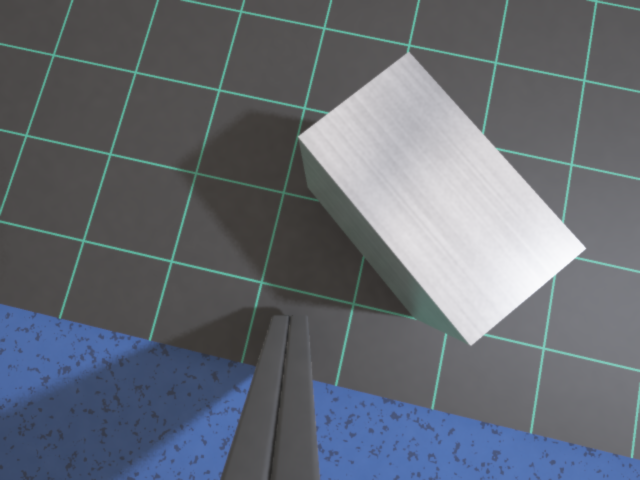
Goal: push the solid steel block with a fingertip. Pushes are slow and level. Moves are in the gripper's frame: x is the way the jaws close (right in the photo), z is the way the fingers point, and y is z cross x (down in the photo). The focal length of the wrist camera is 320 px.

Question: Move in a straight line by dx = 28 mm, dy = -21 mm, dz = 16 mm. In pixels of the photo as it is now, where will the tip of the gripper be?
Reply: [382, 236]

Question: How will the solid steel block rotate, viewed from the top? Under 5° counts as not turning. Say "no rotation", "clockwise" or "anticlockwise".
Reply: no rotation

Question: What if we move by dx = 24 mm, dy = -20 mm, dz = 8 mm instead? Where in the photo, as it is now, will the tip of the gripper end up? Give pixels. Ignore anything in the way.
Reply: [371, 253]
